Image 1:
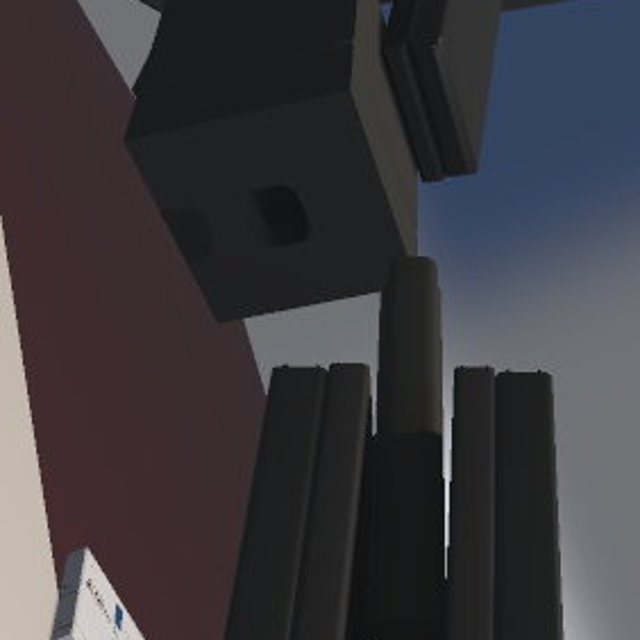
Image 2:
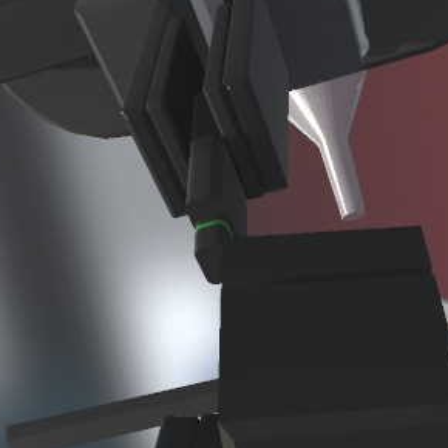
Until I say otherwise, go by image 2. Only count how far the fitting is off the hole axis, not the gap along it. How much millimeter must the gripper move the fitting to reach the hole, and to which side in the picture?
10.9 mm to the right
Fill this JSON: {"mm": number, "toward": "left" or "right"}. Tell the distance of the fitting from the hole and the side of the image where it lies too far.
{"mm": 10.9, "toward": "left"}
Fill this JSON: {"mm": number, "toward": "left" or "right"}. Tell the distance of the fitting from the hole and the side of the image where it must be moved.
{"mm": 10.9, "toward": "right"}
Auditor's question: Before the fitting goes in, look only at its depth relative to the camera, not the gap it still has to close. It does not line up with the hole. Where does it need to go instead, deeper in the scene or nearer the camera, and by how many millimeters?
Nearer the camera, 1.0 mm
